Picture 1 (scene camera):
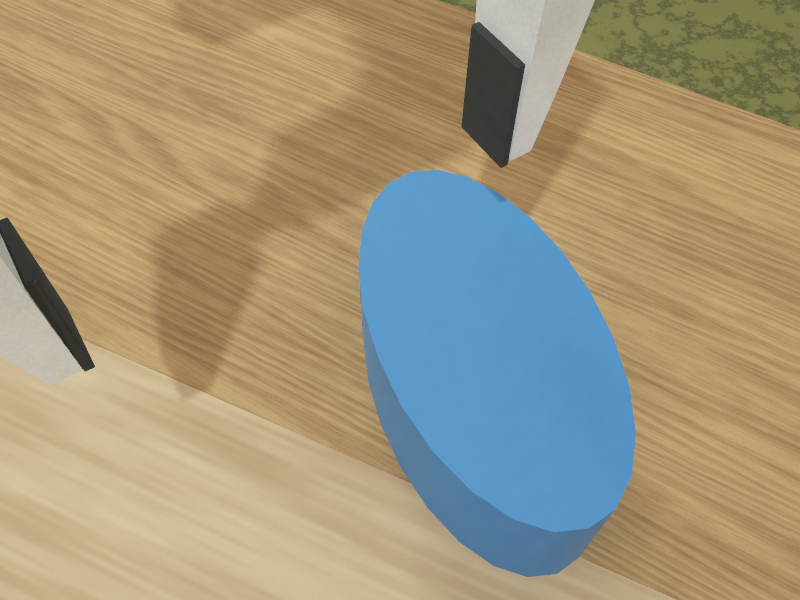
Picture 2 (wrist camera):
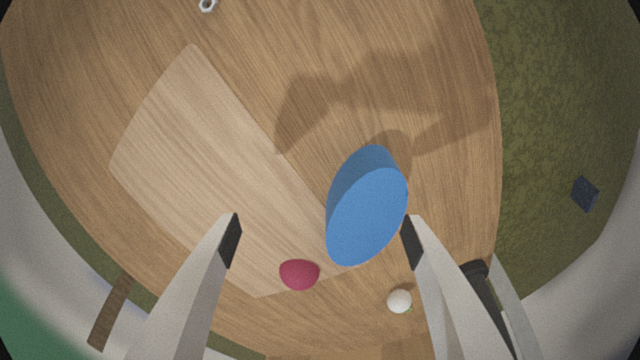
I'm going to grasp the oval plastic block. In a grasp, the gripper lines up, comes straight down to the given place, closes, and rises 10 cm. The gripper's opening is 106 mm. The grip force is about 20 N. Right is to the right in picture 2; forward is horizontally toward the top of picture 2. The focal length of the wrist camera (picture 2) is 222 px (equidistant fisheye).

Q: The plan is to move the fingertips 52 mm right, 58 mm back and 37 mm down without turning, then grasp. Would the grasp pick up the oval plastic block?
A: Yes.

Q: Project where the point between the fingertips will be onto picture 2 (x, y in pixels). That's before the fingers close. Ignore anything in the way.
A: (375, 241)

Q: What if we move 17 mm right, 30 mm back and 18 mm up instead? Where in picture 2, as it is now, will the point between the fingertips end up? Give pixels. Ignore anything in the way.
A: (345, 274)

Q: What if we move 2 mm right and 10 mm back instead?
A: (324, 235)

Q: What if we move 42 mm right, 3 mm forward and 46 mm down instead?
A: (373, 181)

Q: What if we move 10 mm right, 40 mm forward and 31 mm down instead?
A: (337, 145)

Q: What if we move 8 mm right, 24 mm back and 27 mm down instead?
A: (331, 223)

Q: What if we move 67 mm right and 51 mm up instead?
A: (448, 286)

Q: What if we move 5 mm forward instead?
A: (321, 219)

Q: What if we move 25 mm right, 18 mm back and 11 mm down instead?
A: (356, 232)
